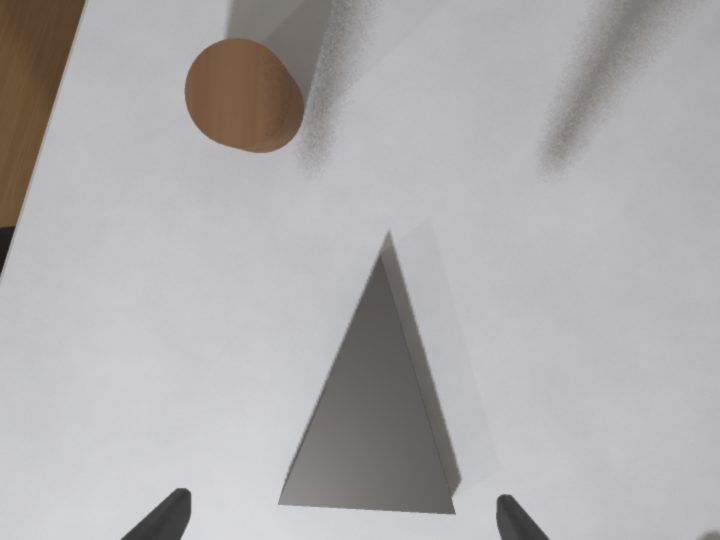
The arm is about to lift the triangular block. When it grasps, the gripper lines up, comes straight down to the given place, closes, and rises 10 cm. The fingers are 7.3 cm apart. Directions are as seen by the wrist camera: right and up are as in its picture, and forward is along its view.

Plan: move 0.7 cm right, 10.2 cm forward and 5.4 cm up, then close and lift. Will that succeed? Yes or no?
Yes

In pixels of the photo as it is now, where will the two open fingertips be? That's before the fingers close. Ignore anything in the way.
(275, 274) and (463, 277)

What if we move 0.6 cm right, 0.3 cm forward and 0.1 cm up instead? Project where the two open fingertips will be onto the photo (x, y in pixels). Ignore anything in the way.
(217, 493) and (517, 499)

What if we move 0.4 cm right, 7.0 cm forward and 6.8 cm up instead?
(253, 233) and (466, 236)
